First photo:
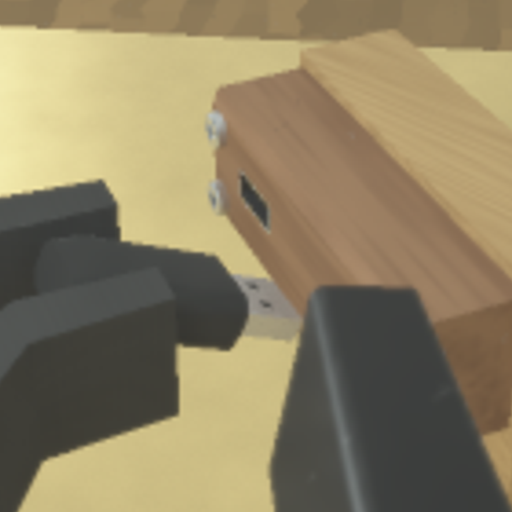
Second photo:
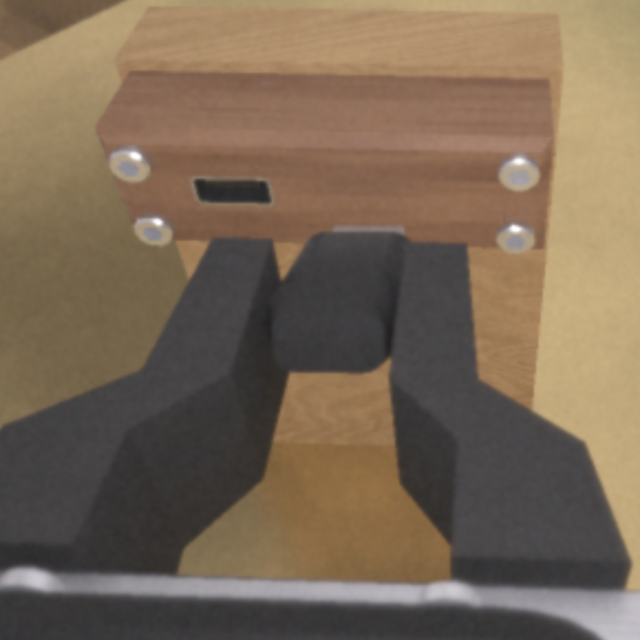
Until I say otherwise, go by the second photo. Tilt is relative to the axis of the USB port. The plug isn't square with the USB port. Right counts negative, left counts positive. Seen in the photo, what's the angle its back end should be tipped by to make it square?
-7°
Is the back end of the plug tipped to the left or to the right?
left
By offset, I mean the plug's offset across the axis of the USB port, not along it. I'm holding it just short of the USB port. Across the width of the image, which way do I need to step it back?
To the left.
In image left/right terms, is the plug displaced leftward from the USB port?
No
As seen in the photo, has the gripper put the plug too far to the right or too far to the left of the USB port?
It has put it too far to the right.
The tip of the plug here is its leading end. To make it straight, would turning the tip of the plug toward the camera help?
Yes
